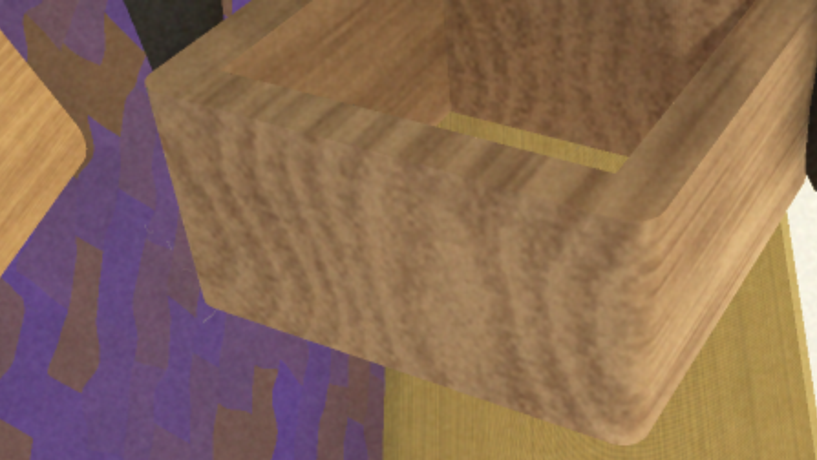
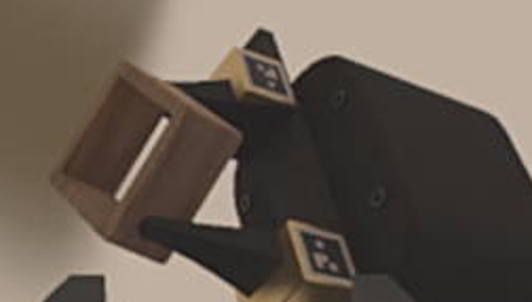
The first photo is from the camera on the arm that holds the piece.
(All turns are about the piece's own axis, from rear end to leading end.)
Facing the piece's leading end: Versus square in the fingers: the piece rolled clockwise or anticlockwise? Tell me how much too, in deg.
anticlockwise, 28°
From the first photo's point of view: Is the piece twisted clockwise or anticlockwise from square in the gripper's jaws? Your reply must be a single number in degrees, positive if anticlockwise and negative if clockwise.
-28
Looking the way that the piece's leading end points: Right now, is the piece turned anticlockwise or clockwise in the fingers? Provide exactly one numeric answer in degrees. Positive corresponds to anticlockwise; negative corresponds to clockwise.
-28
